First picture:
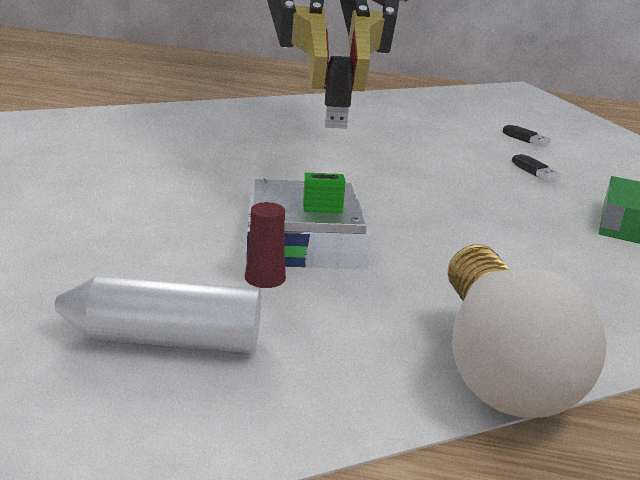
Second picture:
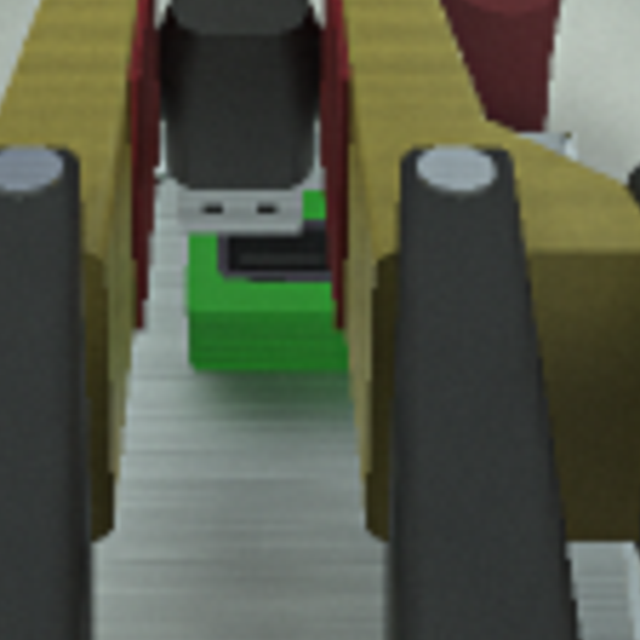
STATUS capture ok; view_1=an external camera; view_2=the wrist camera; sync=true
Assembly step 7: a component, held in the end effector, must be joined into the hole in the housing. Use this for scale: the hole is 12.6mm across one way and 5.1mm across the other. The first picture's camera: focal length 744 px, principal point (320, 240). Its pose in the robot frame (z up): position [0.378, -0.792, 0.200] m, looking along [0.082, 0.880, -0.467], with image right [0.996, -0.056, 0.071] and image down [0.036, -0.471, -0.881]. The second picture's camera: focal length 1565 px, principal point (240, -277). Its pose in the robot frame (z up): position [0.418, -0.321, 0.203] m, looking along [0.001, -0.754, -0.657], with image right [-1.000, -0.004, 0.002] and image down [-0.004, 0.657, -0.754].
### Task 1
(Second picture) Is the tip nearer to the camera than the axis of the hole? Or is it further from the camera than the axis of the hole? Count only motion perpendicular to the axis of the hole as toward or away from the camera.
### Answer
nearer
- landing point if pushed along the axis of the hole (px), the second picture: (239, 315)
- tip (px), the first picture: (335, 127)
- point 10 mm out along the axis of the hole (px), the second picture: (284, 211)

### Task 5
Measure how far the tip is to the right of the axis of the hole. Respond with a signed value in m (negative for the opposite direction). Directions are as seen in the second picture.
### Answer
-0.005

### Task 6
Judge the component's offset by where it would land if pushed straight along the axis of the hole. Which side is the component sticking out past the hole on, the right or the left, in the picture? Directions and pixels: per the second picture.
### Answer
left
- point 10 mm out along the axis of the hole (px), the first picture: (326, 158)

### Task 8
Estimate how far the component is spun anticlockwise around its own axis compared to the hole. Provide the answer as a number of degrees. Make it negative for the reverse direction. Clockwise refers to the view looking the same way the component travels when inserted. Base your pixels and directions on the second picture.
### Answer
0

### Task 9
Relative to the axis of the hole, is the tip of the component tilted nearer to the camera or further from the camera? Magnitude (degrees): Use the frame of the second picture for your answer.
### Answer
1 degree nearer
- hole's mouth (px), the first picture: (324, 176)
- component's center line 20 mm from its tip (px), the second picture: (240, 111)
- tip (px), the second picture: (240, 213)
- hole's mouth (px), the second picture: (282, 249)
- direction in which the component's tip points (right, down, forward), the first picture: [-0.07, 0.93, 0.37]
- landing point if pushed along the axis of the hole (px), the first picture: (332, 173)
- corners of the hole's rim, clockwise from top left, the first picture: (313, 174), (335, 175), (336, 178), (313, 177)
